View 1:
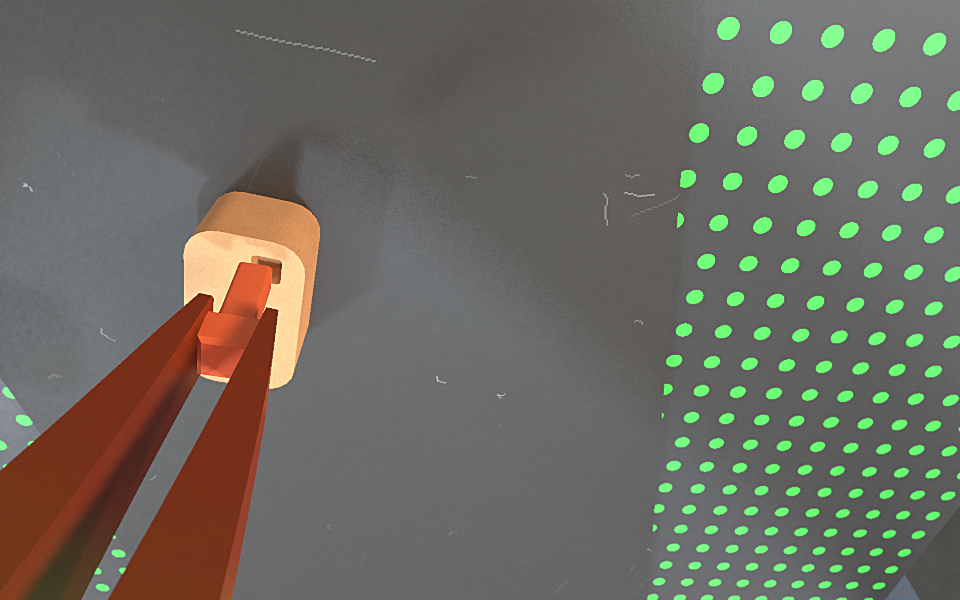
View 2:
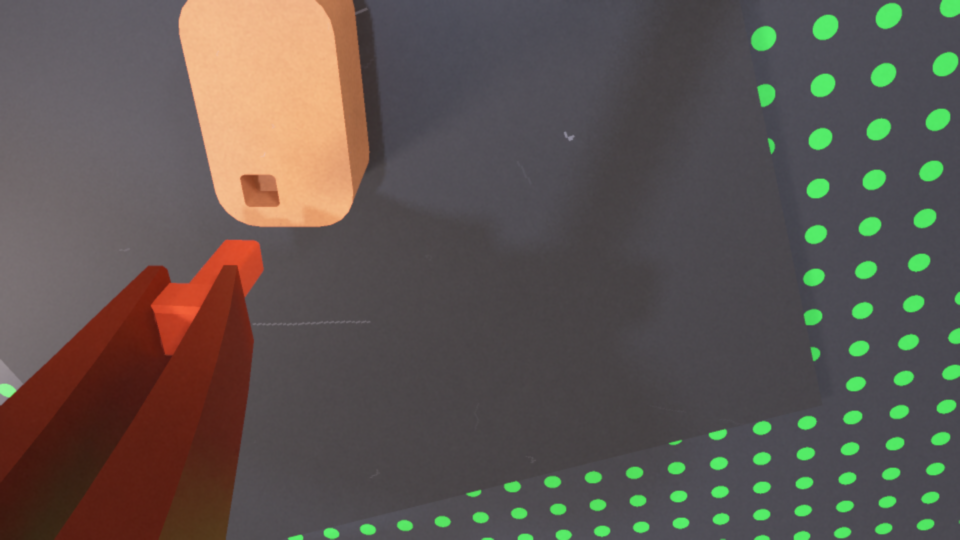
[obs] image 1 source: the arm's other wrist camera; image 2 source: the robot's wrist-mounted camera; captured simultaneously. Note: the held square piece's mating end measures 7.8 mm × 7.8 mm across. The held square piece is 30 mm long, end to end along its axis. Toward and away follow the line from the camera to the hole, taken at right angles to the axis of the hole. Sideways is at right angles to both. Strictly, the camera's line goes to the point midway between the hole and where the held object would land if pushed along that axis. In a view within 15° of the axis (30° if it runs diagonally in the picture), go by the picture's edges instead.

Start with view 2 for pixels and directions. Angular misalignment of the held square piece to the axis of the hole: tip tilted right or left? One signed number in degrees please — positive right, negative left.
4
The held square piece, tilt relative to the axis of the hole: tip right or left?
Right
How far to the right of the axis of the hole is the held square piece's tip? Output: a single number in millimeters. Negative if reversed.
4
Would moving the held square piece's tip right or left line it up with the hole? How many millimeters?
Left, 4 mm
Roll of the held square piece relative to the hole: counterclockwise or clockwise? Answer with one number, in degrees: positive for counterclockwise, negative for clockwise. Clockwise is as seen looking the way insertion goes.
-1
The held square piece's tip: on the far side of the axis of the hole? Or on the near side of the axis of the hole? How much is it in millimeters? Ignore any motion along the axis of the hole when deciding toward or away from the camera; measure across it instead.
Far side, 7 mm
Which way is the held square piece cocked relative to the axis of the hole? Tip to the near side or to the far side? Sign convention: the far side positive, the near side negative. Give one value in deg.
0
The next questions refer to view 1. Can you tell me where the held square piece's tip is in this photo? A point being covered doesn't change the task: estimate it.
(255, 276)
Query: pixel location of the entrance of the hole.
(266, 270)
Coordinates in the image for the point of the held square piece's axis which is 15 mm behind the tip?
(240, 316)
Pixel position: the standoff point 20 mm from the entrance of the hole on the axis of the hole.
(245, 315)
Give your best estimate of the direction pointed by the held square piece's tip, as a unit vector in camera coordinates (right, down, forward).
[-0.06, -0.62, 0.78]
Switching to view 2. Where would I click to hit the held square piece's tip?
(244, 255)
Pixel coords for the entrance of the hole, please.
(260, 191)
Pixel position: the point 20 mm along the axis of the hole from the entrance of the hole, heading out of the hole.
(231, 234)
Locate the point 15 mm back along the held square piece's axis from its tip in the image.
(216, 292)
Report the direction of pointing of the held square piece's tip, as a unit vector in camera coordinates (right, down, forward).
[0.08, -0.49, 0.87]
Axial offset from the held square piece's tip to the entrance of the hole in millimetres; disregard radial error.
15 mm
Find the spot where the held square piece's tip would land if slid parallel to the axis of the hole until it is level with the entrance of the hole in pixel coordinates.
(263, 222)
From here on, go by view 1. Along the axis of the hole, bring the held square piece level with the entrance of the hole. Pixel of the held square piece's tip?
(270, 244)
